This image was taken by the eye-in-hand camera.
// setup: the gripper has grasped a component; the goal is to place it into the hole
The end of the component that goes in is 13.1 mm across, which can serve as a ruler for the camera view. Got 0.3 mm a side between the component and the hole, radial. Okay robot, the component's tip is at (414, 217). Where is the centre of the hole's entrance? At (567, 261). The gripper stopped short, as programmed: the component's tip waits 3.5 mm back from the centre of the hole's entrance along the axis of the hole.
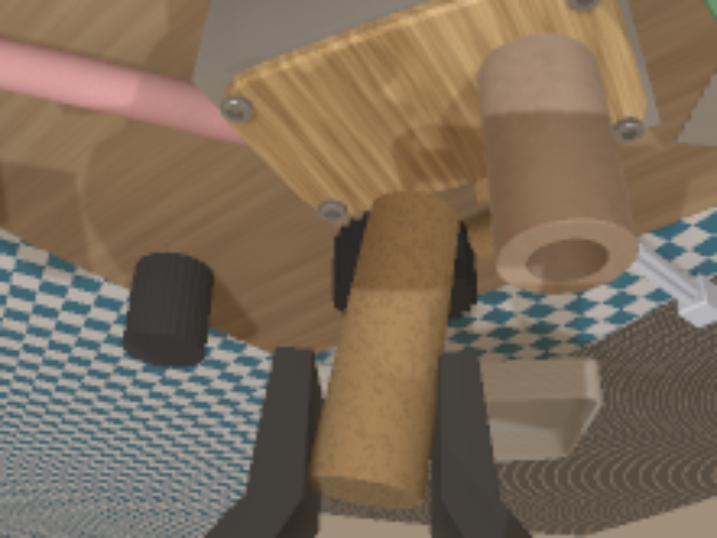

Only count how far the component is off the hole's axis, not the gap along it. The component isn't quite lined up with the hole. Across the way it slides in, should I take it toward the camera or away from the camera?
away

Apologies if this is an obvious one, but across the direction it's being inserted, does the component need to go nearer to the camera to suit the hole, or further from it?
further
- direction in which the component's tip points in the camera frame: [0.16, -0.85, 0.50]
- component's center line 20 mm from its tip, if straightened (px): (418, 351)
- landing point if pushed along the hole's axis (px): (414, 196)
